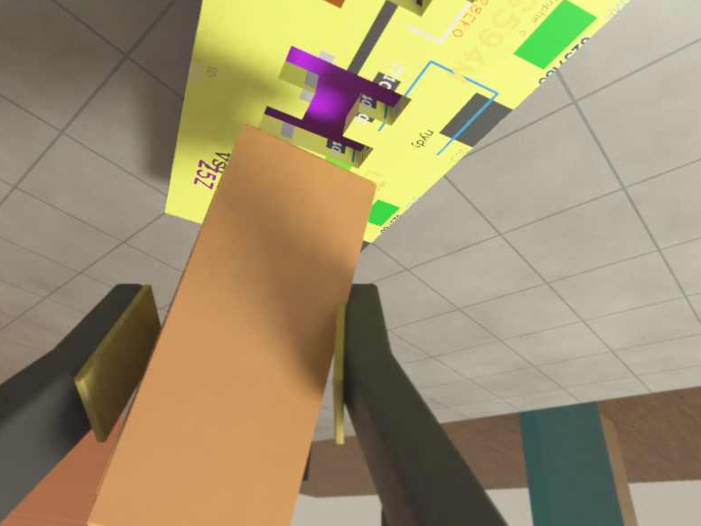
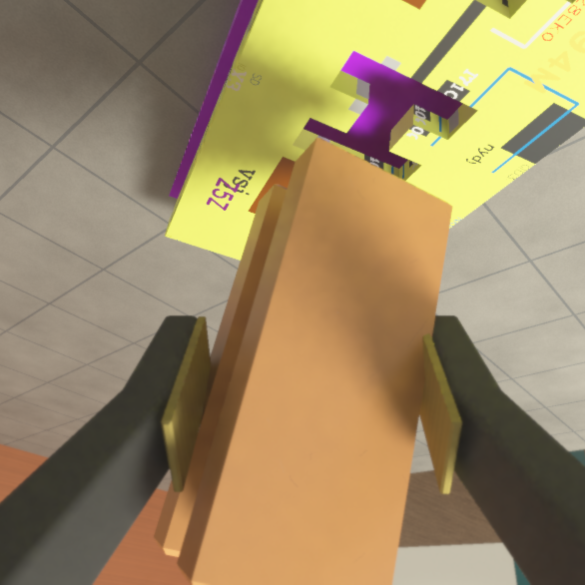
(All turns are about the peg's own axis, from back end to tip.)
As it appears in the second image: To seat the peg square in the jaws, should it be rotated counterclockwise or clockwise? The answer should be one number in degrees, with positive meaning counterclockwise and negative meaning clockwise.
25.9
